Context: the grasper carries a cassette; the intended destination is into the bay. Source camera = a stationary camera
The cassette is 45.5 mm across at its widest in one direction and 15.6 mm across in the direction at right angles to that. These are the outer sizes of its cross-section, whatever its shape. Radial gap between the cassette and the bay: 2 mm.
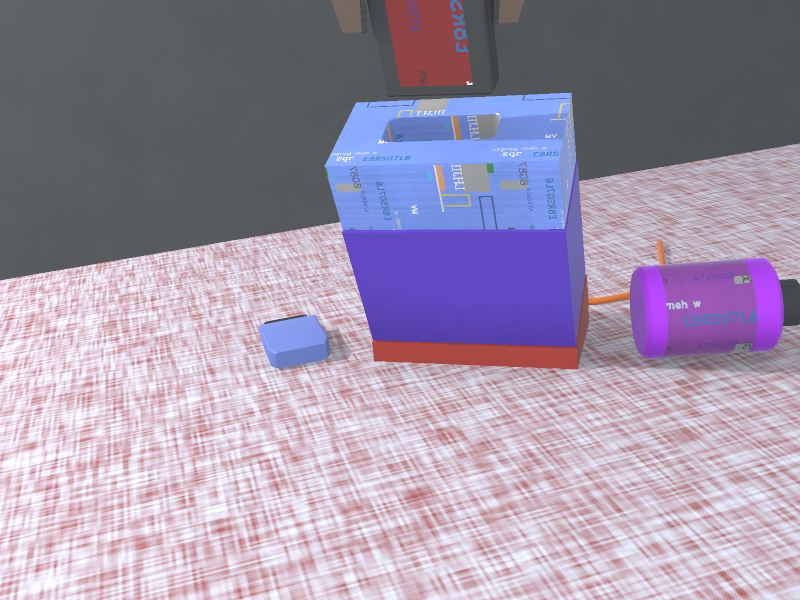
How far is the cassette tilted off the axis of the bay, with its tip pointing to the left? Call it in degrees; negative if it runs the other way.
+1

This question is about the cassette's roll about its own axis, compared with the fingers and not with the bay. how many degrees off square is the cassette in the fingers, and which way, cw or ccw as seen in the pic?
19° cw

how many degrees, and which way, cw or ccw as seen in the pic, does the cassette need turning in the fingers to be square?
19° ccw

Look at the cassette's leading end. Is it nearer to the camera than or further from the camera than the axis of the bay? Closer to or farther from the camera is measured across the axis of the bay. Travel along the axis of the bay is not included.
Nearer

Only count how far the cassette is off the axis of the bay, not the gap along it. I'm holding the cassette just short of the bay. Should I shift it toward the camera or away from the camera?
I should shift it away from the camera.

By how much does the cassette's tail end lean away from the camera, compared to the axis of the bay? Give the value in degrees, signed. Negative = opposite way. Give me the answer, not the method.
+2

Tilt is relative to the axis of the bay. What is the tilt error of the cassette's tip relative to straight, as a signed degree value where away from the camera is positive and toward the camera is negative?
-2°

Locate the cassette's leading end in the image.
(442, 87)

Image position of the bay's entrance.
(440, 127)

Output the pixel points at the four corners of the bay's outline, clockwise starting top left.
(391, 117), (501, 112), (494, 138), (380, 141)

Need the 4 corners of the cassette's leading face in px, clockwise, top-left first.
(396, 81), (496, 78), (490, 94), (388, 96)

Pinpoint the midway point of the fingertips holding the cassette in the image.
(429, 23)

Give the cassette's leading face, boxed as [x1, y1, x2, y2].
[388, 78, 496, 96]

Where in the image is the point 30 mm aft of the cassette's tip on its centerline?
(431, 17)

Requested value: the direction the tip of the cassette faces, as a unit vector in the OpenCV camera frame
[0.17, 0.76, 0.63]

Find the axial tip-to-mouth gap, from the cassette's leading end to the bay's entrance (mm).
22 mm

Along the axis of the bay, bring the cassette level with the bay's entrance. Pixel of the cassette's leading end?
(450, 133)

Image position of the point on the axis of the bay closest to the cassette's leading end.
(432, 82)

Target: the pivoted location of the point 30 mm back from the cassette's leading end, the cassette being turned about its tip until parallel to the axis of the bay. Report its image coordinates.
(430, 18)

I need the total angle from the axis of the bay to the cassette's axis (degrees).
2 deg

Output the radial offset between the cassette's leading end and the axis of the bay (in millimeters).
7 mm
